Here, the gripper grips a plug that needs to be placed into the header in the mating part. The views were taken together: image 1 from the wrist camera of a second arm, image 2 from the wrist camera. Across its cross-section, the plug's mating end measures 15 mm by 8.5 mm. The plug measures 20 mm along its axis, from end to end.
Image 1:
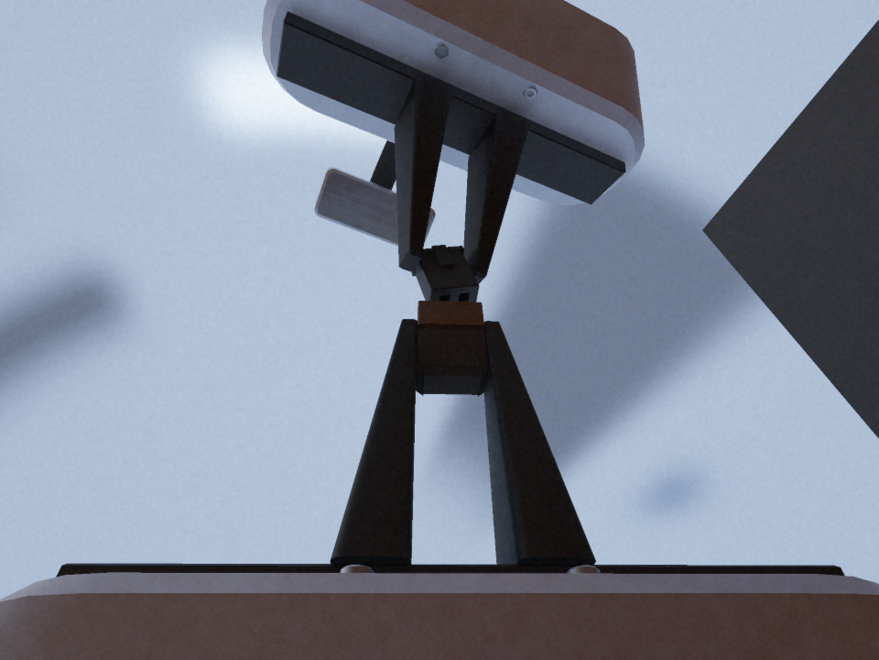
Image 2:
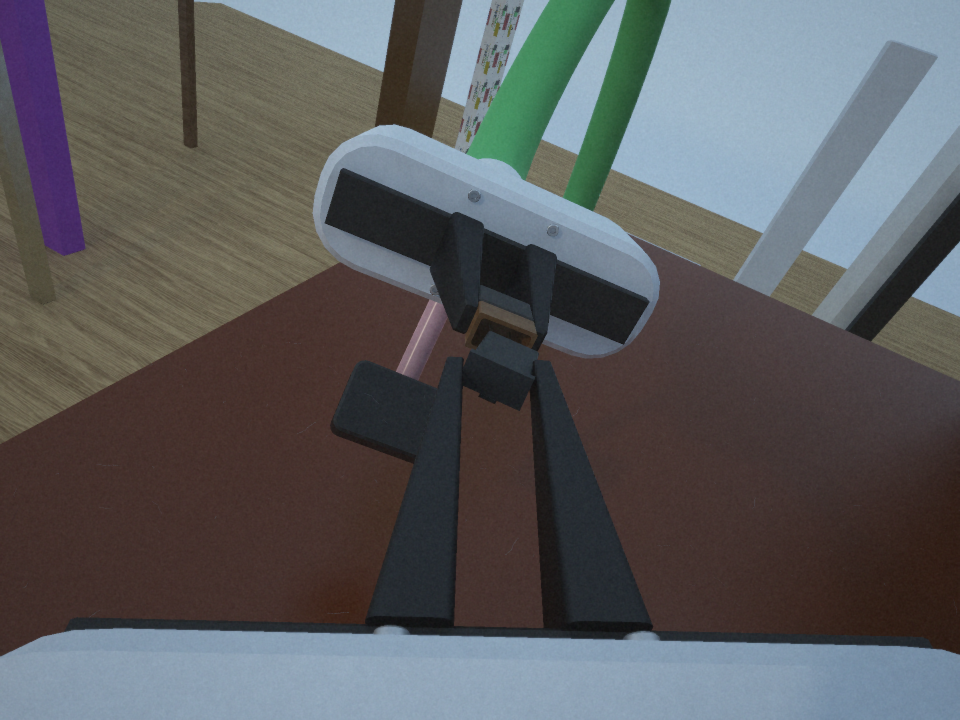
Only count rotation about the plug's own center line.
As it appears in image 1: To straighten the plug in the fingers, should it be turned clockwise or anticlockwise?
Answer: Clockwise

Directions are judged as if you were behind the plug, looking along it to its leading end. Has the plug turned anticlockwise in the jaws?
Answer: No

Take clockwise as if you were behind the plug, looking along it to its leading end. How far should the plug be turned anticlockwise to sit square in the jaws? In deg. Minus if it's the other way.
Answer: +18
